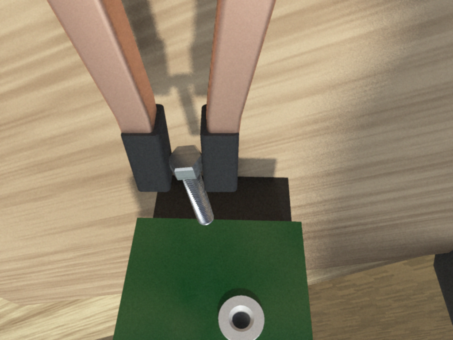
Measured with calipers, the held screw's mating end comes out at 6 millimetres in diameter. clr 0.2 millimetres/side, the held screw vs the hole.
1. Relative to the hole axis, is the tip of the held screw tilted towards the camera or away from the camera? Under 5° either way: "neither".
neither
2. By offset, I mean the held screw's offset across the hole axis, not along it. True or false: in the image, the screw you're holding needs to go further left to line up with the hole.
False
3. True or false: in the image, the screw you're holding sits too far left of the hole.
True
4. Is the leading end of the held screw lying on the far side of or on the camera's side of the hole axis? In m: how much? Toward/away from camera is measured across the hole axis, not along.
far side, 0.0293 m
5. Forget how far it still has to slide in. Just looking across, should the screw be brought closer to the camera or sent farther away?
closer
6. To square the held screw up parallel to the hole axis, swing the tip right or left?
left
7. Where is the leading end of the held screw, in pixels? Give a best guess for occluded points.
(205, 218)
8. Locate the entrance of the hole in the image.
(241, 318)
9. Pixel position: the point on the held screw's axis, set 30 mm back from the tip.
(187, 165)
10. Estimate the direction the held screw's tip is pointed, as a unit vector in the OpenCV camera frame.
[0.13, 0.61, 0.78]
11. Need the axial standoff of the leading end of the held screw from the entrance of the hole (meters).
0.0189 m
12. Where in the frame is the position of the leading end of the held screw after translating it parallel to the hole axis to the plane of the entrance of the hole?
(208, 242)
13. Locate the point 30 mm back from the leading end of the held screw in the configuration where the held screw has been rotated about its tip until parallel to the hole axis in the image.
(200, 165)
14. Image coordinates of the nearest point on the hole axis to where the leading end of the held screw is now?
(242, 299)
